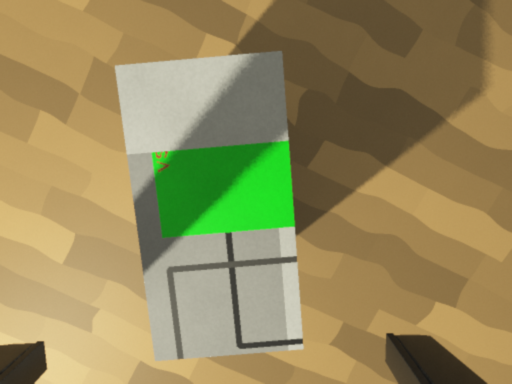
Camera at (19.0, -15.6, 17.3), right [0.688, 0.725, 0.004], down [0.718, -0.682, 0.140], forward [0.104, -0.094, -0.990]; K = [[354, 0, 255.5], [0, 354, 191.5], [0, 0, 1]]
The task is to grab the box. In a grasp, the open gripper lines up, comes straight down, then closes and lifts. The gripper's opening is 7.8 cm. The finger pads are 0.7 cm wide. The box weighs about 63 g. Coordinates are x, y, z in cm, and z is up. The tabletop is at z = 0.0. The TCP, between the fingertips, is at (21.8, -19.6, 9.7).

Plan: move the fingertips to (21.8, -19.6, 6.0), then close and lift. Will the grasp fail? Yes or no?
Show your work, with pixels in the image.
Open fingertips: (109, 290) and (343, 284)
Their height above the table: 6.0 cm
Way in: clear.
The fingers overlap it by 2.7 cm from their tips.
Width at the pads: 3.8 cm
Once gripped, the pads press on it head-on.
Weight: about 63 g
Center of mass: (227, 191), 3.0 cm horizontally from the middle of where it's gripped
The pads can hold that.
Answer: No

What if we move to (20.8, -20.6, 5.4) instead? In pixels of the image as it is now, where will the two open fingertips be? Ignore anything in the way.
(77, 281) and (298, 276)

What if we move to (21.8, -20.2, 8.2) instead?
(63, 336) and (349, 329)
